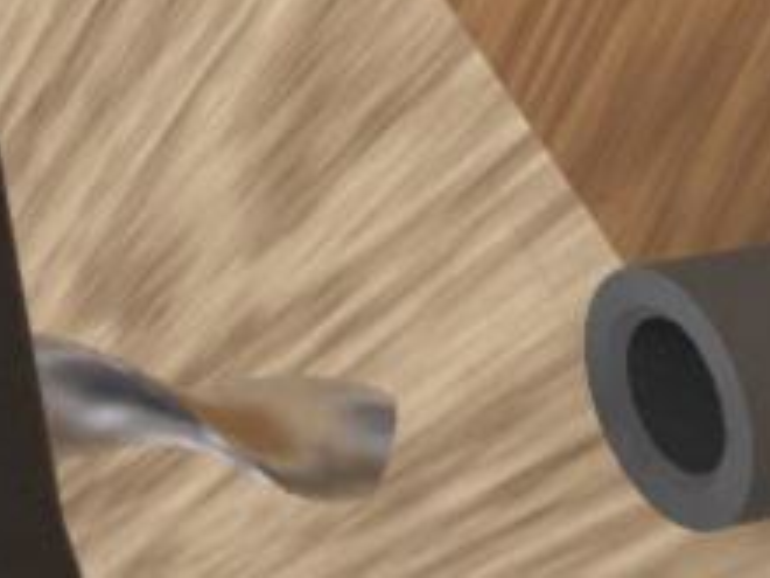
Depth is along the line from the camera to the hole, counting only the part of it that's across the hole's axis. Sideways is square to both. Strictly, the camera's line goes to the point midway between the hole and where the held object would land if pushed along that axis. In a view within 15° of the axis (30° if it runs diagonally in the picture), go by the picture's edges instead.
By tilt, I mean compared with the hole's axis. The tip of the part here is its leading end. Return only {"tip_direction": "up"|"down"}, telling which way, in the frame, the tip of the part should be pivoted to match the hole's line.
{"tip_direction": "up"}
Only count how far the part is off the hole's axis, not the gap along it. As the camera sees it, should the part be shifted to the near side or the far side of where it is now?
the near side
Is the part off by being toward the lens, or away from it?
Away from the lens, 5 mm.
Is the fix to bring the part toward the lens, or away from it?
Toward the lens, 5 mm.
